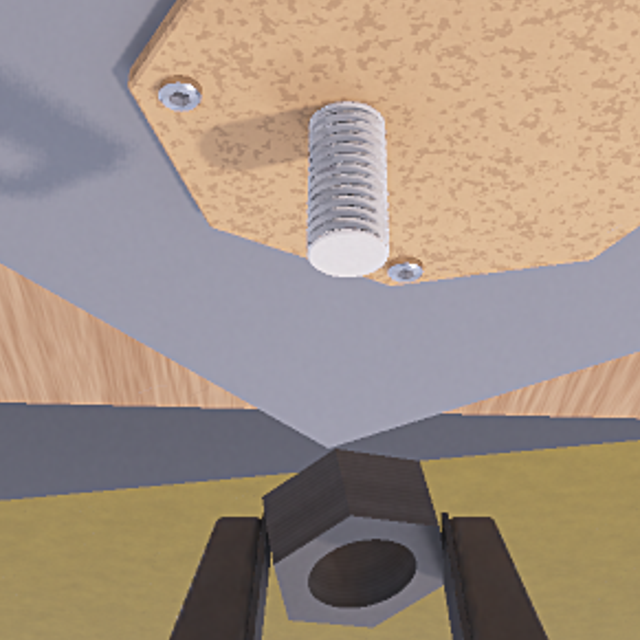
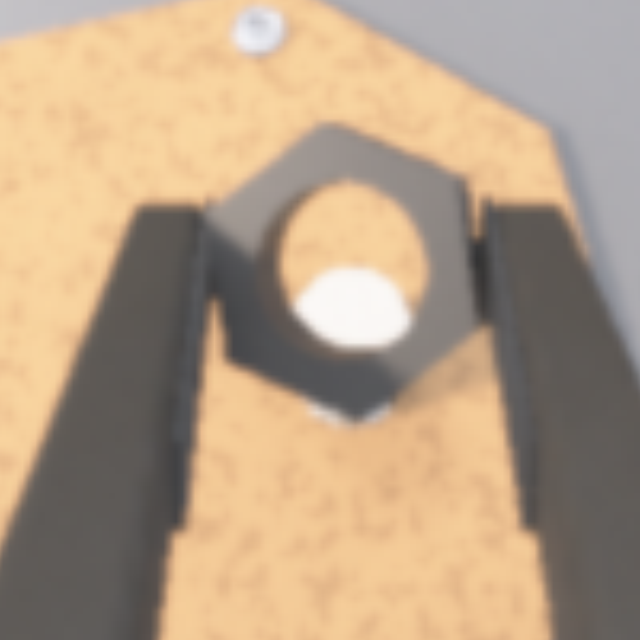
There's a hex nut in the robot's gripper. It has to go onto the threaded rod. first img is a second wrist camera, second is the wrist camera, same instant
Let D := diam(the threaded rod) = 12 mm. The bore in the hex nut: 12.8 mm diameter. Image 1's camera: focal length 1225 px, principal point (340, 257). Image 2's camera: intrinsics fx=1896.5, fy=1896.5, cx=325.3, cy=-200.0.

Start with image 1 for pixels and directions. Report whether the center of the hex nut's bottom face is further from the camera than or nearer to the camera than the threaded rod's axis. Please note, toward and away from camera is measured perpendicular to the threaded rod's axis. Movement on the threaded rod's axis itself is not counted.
nearer
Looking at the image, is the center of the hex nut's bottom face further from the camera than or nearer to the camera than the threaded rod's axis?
nearer
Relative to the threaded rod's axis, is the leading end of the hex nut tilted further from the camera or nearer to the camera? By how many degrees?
further, 17°
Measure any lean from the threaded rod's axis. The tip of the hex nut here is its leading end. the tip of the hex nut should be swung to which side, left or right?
right
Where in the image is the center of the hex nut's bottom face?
(346, 505)
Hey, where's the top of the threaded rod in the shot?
(347, 256)
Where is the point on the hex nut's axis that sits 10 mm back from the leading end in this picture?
(362, 573)
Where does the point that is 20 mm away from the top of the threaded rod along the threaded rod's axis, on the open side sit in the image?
(348, 382)
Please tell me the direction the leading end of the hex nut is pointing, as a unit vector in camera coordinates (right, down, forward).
[-0.18, -0.63, 0.76]
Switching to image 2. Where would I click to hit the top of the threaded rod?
(351, 325)
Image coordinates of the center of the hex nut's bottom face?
(361, 263)
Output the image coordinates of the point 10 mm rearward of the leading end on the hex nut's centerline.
(339, 270)
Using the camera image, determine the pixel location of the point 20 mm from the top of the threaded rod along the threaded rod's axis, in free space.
(354, 276)
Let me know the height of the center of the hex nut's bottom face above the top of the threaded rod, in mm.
39 mm
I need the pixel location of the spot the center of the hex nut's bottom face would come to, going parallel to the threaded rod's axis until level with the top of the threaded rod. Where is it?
(354, 360)
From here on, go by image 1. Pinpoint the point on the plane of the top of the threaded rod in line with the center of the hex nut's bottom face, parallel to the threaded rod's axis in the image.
(346, 243)
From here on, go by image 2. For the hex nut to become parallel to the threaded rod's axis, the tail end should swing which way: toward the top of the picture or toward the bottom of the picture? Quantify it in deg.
up, 17°
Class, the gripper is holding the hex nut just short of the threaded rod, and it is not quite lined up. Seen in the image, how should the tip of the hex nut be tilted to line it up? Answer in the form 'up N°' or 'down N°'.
down 17°
